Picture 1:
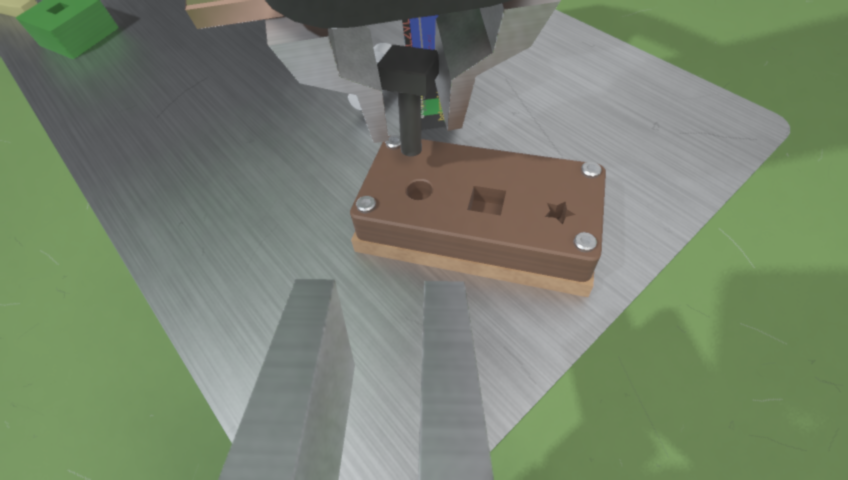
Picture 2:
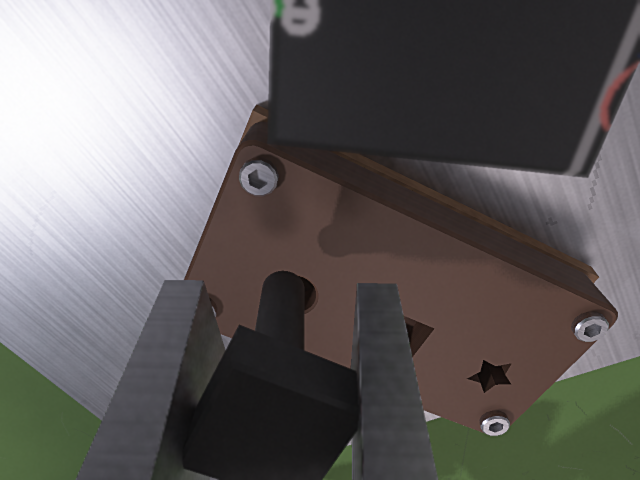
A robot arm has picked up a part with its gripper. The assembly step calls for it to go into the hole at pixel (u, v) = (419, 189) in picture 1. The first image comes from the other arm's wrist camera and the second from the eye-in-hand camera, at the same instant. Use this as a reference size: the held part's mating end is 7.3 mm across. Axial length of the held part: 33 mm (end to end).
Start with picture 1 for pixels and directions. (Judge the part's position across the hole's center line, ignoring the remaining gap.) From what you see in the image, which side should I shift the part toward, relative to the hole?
The right
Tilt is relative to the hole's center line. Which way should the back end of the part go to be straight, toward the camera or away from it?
Toward the camera, by 5°.
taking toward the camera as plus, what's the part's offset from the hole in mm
-9 mm
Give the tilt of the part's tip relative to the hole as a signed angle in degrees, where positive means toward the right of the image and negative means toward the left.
-3°
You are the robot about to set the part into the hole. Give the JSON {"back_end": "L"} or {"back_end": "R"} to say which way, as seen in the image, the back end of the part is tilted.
{"back_end": "R"}
